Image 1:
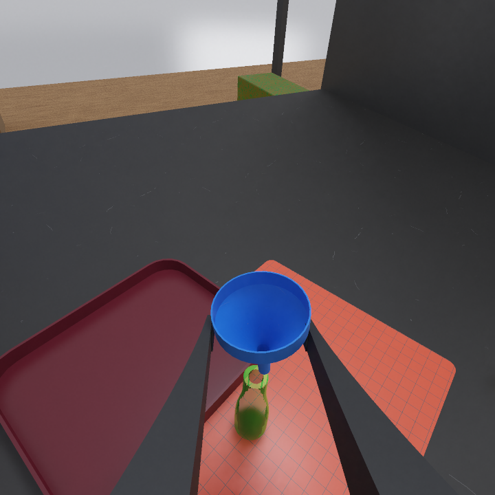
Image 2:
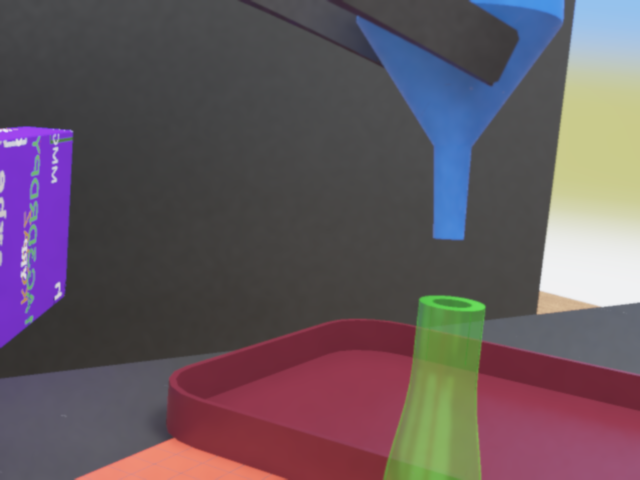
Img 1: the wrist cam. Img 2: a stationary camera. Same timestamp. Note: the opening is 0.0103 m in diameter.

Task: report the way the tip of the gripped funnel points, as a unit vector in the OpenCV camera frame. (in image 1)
[0.06, 0.73, 0.68]
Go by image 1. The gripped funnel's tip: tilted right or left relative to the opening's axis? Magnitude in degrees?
right, 6°
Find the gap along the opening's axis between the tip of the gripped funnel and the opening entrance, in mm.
17.2 mm
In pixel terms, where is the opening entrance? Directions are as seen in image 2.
(452, 303)
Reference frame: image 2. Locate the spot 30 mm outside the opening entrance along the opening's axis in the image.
(465, 187)
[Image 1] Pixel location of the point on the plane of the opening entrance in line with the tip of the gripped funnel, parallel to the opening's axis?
(262, 382)
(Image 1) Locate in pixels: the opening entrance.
(256, 376)
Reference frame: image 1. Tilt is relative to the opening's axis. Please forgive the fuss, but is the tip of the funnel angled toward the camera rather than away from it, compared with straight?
No
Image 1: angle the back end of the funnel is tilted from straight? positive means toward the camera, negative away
+3°
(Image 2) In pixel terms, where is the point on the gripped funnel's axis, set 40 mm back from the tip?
(455, 76)
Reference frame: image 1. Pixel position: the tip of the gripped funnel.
(264, 369)
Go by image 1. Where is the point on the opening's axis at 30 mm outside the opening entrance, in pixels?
(259, 351)
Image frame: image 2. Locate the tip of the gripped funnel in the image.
(448, 238)
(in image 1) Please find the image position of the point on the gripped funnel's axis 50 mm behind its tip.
(261, 322)
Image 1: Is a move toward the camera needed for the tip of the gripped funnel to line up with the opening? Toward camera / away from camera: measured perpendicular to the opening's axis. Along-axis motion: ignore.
no
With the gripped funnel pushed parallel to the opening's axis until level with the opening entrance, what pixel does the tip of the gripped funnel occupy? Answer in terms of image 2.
(441, 306)
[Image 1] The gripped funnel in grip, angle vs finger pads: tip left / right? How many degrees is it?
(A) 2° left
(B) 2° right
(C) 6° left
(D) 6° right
D
